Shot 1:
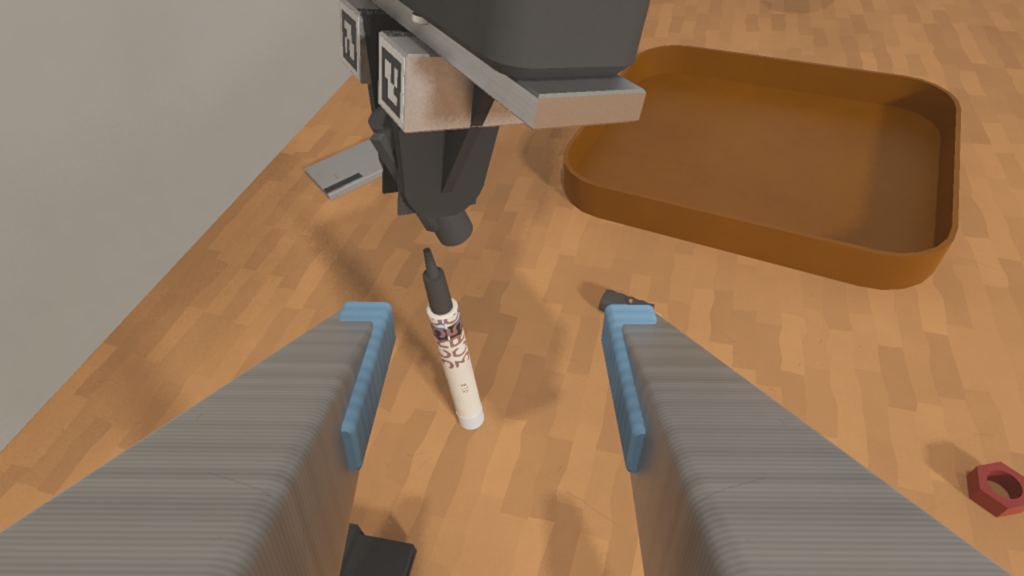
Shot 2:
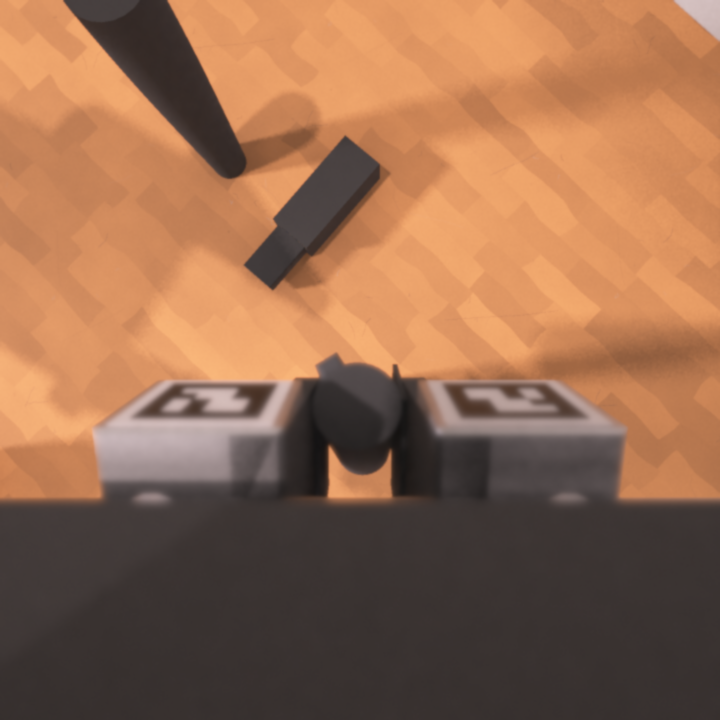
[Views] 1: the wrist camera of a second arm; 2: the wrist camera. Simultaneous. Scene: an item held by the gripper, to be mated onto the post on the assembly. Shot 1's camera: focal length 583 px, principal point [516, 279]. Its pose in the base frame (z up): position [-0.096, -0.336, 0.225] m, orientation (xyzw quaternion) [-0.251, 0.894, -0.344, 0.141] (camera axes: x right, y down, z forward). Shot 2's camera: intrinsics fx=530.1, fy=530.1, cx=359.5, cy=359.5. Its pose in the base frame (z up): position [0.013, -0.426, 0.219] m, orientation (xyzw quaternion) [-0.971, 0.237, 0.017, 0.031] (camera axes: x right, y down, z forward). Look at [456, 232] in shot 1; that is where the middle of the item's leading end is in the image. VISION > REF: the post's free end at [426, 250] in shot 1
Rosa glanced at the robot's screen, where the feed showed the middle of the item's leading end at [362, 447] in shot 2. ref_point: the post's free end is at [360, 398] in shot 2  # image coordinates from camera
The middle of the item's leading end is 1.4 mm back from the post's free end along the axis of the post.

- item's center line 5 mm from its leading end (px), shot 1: [450, 222]
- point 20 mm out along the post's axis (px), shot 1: [413, 199]
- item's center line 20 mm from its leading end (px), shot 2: [361, 434]
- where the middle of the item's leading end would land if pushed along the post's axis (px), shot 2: [363, 447]
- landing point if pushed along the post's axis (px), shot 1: [456, 236]

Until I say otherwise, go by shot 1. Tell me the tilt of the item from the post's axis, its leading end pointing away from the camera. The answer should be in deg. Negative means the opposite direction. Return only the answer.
2

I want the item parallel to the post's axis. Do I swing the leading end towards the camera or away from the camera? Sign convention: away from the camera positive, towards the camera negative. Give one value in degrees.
-2

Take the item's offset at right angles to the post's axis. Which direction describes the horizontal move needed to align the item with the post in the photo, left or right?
Left

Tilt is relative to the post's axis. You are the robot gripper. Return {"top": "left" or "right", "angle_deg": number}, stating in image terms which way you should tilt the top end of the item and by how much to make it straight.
{"top": "right", "angle_deg": 13}

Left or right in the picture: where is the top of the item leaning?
Left

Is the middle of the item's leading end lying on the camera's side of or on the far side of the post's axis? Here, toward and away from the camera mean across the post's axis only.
far side

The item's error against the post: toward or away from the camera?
Away
